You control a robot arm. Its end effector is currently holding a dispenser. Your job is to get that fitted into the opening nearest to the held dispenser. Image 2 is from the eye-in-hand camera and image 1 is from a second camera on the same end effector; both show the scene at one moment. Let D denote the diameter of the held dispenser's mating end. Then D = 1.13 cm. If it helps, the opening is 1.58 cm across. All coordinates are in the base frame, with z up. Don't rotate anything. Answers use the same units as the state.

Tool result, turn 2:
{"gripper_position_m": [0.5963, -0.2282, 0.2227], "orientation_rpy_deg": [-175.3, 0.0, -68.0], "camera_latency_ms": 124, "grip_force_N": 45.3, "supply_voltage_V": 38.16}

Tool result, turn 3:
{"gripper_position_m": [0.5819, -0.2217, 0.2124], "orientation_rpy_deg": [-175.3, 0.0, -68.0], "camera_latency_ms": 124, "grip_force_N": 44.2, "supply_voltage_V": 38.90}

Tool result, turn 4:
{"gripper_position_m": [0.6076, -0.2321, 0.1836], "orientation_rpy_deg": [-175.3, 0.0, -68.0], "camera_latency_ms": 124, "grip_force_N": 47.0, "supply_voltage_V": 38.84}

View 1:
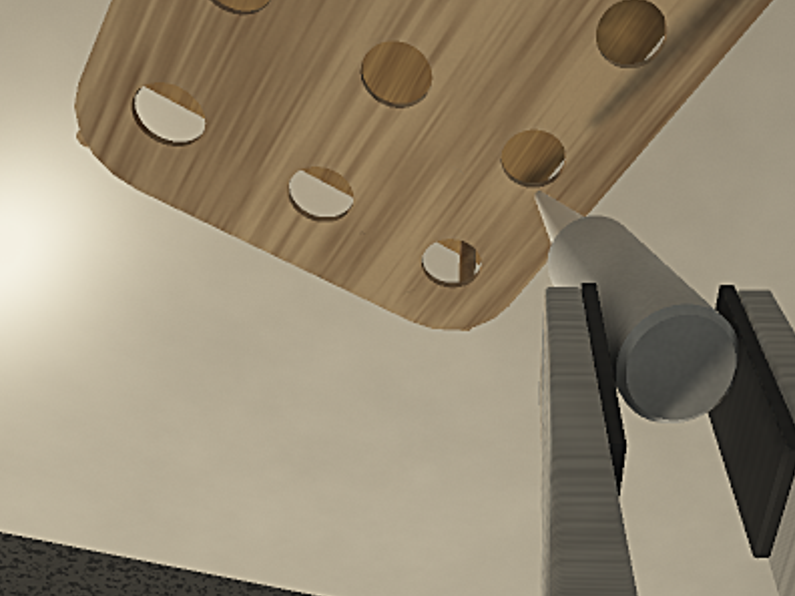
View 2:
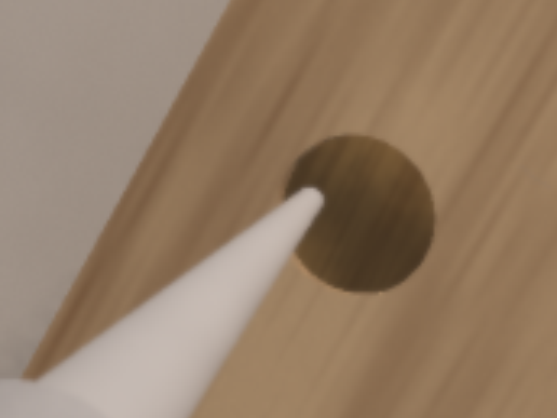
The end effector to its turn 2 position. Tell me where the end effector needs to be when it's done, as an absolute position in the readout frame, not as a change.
[0.5963, -0.2282, 0.2227]
